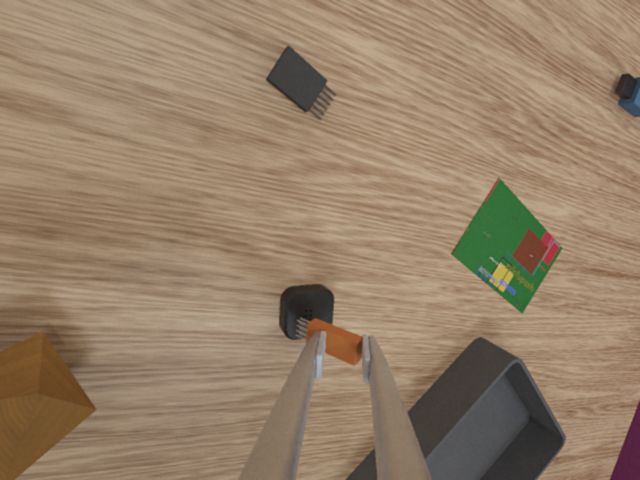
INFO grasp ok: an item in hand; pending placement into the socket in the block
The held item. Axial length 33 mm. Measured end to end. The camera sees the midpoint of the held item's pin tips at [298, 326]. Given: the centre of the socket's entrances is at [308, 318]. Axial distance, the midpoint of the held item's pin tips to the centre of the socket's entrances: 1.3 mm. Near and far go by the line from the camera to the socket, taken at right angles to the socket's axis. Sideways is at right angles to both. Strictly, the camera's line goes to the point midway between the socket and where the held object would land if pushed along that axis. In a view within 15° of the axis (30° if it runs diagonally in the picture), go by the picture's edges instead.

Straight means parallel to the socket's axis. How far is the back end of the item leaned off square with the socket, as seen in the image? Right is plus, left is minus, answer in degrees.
22.8°
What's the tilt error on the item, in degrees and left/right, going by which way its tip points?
22.8° left
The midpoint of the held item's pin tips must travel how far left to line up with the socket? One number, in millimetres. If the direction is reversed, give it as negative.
-5.9
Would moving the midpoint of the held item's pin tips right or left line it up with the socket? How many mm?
Right, 5.9 mm
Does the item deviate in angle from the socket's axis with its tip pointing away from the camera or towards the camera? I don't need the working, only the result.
Towards
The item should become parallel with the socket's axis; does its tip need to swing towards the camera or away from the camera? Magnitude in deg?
Away, 24.6°
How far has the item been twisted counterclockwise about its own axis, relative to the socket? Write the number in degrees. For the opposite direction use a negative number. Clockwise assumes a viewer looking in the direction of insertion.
1.4
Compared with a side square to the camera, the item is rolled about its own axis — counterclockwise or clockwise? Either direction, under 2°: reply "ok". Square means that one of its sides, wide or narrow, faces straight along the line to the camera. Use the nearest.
Counterclockwise
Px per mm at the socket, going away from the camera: 1.8
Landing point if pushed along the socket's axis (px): [297, 325]
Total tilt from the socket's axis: 33.1°
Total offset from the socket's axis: 6.0 mm
